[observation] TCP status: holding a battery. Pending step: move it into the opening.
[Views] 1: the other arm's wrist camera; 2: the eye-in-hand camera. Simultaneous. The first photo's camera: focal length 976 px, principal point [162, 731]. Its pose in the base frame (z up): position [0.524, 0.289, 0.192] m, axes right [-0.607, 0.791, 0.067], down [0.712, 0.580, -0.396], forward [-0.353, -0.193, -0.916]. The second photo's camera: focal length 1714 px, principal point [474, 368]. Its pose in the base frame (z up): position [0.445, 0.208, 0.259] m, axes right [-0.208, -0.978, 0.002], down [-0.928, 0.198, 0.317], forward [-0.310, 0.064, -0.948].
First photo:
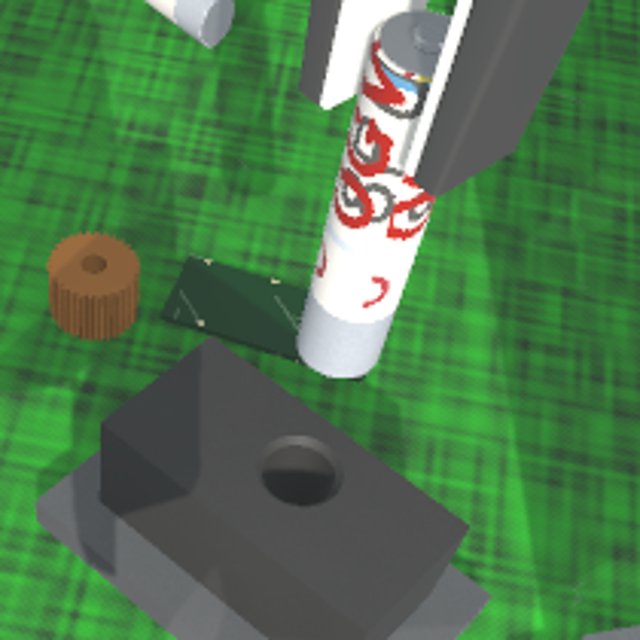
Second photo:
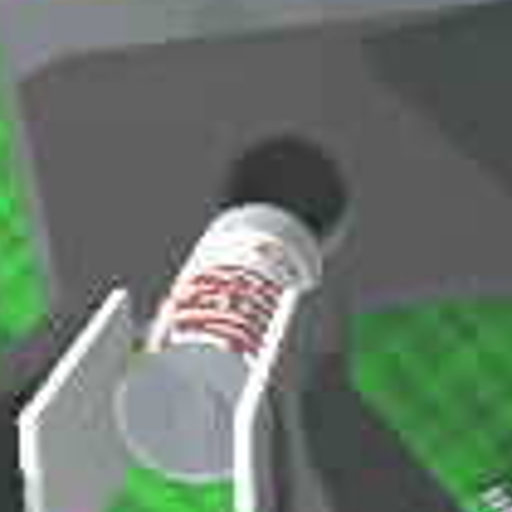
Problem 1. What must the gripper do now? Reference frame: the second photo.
It's lined up and straight, so push it straight in.
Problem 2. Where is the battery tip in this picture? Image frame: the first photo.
[337, 347]
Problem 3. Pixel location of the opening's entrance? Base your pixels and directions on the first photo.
[300, 470]
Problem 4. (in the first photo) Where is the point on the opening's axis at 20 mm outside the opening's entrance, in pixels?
[321, 400]
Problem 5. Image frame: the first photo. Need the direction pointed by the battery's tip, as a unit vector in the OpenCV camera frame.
[-0.07, 0.40, 0.91]
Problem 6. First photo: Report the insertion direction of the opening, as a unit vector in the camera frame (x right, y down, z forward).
[-0.07, 0.40, 0.92]
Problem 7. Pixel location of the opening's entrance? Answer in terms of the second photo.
[288, 201]
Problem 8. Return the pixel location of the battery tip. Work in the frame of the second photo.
[259, 263]
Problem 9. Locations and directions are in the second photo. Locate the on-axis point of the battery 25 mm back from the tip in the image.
[232, 326]
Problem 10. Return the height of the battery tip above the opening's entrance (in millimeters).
32.9
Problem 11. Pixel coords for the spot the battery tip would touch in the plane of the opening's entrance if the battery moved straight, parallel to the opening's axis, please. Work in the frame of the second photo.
[288, 200]
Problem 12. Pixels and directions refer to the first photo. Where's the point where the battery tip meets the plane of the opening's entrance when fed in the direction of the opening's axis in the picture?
[300, 470]
